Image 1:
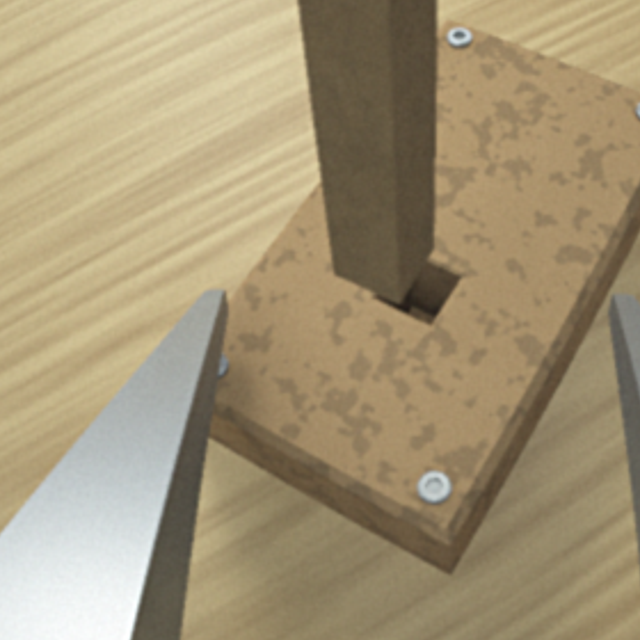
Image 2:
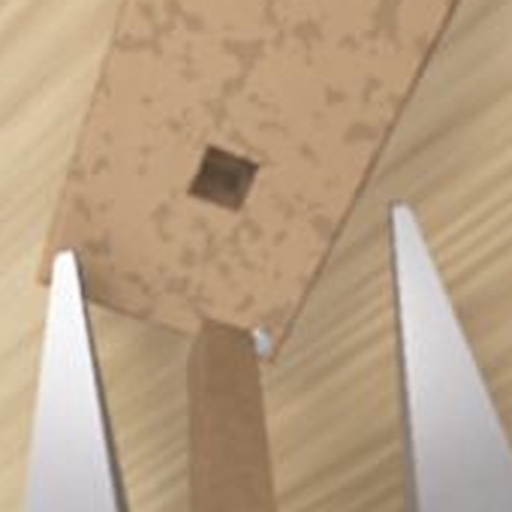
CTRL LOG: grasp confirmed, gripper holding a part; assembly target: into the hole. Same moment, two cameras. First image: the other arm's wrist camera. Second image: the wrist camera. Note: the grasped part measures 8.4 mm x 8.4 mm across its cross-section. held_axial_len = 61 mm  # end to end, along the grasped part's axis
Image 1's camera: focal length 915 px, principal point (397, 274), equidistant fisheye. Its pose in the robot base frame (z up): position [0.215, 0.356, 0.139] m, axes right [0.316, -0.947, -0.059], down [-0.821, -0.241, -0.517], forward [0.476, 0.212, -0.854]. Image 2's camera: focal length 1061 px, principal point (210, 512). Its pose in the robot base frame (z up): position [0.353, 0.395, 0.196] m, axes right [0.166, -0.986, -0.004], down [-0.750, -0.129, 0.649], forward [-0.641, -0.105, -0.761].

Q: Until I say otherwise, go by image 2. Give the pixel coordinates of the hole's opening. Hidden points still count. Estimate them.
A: (224, 181)
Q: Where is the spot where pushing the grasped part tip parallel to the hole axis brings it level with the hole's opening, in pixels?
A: (220, 258)
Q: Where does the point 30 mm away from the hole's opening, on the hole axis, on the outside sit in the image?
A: (225, 263)
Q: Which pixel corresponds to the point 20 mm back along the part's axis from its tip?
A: (225, 413)
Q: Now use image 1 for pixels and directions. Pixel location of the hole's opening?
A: (418, 286)
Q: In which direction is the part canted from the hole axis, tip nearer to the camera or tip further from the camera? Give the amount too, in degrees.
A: 2.9° nearer
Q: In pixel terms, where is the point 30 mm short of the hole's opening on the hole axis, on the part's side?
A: (409, 161)
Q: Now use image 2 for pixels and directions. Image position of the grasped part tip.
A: (220, 346)
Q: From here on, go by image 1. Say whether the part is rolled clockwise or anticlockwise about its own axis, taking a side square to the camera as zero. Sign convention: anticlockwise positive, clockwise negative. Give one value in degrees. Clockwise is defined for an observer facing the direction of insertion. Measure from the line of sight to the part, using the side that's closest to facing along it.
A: -31.6
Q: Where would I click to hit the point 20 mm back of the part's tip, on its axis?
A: (377, 142)
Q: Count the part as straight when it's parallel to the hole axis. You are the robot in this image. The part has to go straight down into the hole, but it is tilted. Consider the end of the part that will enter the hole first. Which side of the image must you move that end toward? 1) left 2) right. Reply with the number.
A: 2
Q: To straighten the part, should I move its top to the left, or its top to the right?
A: Top to the left
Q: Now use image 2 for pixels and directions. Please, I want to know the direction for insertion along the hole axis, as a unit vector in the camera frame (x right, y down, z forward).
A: [0.00, -0.65, 0.76]
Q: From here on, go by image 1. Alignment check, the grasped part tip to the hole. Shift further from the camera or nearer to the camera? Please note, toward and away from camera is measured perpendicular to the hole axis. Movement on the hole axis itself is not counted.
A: Further
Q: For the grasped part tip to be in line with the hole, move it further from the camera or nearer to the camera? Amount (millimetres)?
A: 13.9 mm further
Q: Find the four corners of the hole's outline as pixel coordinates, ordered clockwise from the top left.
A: (407, 249), (462, 275), (430, 325), (374, 297)
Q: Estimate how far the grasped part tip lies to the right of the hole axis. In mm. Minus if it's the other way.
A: -4.1
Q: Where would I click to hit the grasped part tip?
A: (384, 261)
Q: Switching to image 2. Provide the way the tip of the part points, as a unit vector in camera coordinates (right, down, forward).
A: [-0.03, -0.60, 0.80]
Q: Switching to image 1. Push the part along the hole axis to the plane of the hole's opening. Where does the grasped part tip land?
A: (399, 373)
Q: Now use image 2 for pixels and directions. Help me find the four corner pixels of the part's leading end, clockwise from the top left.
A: (204, 316), (254, 331), (236, 376), (187, 361)
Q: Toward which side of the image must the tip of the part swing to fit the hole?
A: Right
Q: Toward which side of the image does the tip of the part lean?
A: Left
